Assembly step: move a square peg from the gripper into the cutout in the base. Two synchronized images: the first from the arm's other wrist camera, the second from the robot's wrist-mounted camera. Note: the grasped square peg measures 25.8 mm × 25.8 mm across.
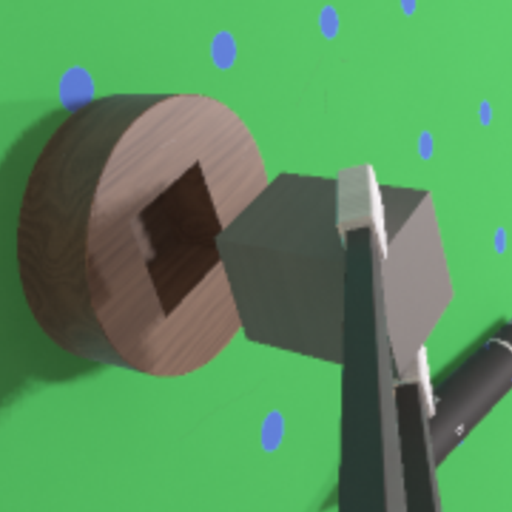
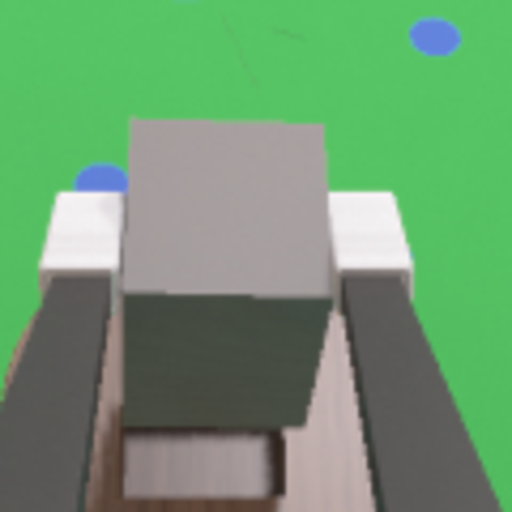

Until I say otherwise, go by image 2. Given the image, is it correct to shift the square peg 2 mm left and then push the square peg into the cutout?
Not yet. Swing the square peg's back end 2.8 deg left, pivoting on its leading end. Then make that move, and push it straight in.
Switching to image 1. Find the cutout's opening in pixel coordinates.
(182, 236)
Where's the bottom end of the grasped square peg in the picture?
(264, 253)
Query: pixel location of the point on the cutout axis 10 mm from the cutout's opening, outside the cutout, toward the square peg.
(214, 240)
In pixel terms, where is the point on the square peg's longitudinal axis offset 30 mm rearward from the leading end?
(383, 276)
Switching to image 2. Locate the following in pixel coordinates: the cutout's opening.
(202, 415)
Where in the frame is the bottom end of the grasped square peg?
(213, 343)
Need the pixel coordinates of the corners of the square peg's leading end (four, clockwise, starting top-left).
(129, 263), (297, 267), (305, 429), (121, 425)
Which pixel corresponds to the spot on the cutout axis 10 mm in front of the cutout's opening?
(201, 386)
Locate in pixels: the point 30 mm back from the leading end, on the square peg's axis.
(224, 234)
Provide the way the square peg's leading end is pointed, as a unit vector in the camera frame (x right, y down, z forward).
[-0.05, 0.68, 0.73]
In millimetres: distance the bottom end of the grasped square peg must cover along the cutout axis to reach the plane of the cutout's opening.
24 mm
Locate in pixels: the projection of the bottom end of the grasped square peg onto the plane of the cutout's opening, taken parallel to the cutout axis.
(213, 415)
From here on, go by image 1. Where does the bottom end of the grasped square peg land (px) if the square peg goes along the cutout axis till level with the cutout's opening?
(185, 243)
